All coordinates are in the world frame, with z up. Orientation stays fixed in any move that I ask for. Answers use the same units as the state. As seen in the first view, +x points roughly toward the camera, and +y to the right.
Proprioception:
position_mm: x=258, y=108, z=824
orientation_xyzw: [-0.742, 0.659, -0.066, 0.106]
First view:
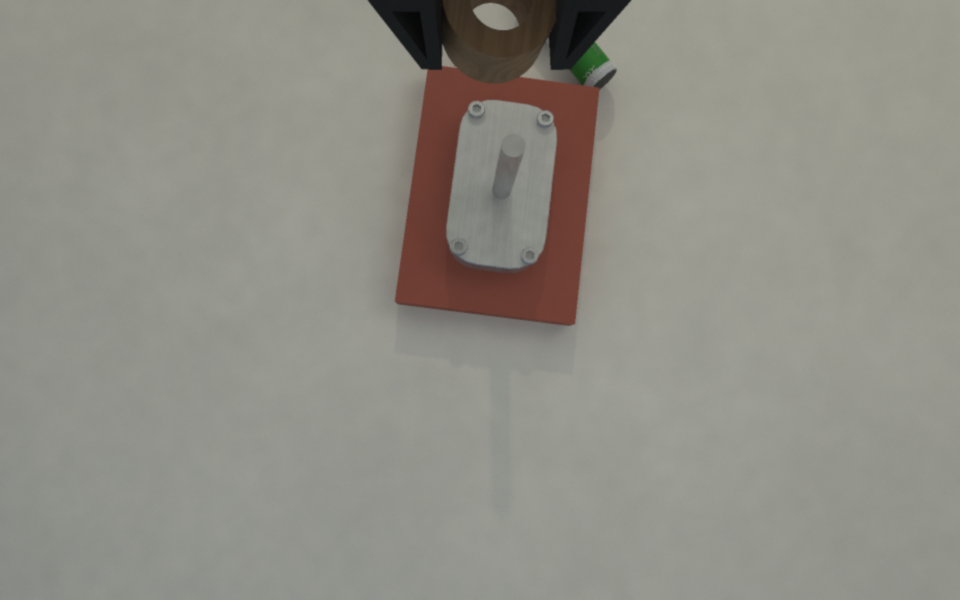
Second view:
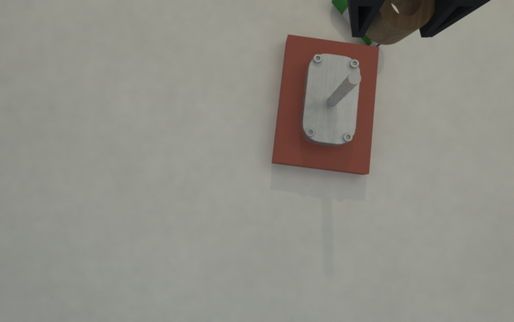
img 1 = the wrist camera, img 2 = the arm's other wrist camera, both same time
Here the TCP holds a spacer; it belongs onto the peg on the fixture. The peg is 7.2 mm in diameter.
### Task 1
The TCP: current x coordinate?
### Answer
258 mm
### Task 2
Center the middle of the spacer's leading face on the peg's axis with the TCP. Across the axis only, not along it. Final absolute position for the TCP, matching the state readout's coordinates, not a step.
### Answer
x=257, y=118, z=824
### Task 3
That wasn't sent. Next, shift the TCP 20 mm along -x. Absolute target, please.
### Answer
x=238, y=108, z=824
